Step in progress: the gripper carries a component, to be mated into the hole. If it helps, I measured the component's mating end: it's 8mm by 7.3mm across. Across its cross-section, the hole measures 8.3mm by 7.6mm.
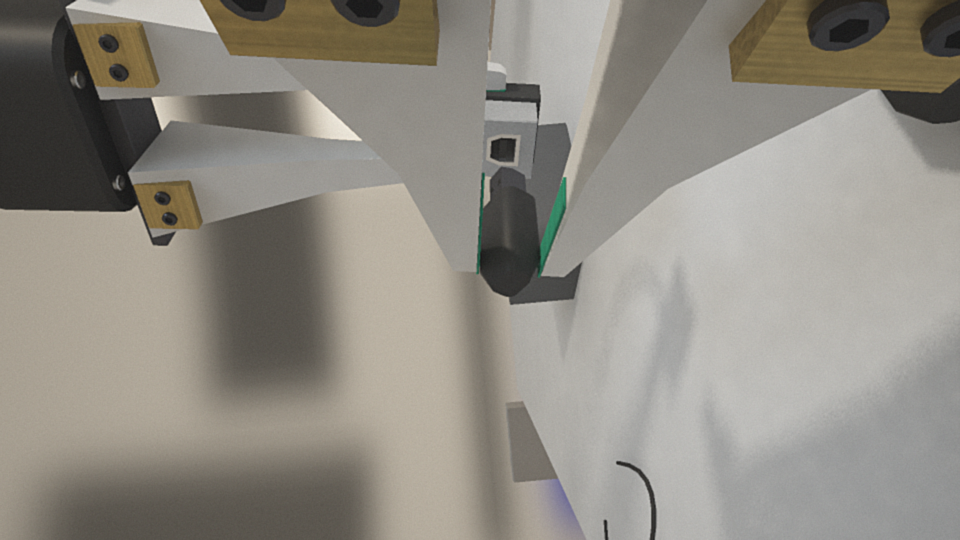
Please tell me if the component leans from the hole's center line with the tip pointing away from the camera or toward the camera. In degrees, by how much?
toward, 9°
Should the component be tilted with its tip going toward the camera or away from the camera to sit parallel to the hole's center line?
away
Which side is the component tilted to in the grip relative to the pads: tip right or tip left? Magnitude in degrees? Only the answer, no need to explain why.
left, 2°
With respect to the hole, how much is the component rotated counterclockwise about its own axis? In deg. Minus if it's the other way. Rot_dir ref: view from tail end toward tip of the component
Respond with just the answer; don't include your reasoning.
-31
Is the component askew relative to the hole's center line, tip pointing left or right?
left
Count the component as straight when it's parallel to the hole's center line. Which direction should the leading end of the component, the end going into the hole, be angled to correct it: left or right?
right
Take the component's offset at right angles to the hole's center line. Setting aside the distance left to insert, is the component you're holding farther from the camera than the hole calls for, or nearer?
Nearer
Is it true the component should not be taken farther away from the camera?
No
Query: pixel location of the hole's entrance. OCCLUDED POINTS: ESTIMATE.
(502,150)
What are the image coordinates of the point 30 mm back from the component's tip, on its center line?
(509,257)
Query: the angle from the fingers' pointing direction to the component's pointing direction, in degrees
67°
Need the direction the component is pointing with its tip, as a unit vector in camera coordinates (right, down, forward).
[0.01, -0.75, 0.66]
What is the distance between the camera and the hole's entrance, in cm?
18.8 cm
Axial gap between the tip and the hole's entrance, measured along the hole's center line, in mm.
19.1 mm
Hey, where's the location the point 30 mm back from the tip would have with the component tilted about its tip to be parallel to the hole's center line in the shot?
(506,243)
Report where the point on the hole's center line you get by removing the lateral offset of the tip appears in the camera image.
(502,183)
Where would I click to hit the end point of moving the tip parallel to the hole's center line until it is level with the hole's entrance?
(505,145)
